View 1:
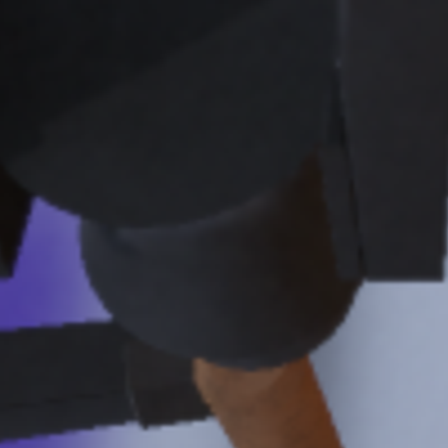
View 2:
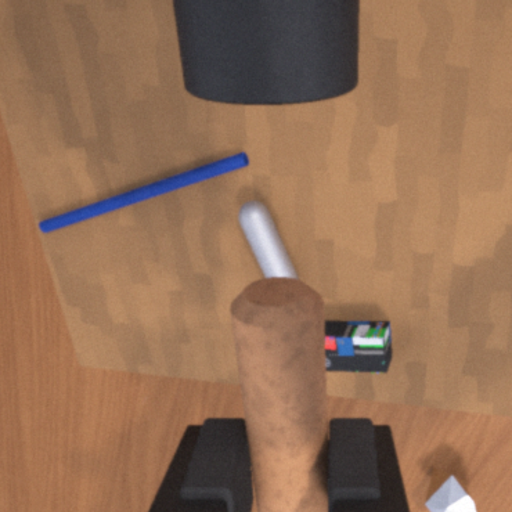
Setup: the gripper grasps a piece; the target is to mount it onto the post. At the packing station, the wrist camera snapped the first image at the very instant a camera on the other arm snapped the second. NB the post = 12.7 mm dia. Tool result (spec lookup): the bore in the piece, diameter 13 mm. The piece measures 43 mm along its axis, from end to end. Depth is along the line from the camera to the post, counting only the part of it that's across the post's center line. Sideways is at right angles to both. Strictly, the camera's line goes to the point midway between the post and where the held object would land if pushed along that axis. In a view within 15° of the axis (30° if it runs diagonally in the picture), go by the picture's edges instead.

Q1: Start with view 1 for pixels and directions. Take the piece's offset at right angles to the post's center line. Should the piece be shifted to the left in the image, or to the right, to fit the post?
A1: It should be shifted to the left.
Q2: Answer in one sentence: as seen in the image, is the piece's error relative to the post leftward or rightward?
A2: Its error is rightward.
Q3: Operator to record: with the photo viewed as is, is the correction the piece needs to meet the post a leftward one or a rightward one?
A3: Leftward
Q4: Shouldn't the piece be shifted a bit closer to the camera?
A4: No
